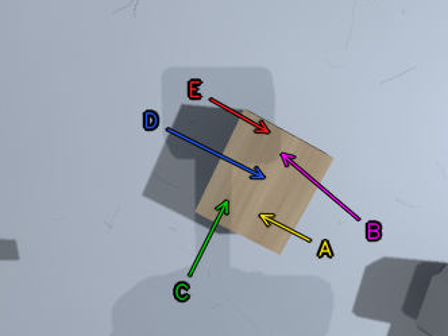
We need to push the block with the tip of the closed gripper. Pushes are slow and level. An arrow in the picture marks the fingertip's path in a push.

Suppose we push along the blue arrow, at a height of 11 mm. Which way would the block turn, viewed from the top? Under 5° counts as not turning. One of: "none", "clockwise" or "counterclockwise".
none
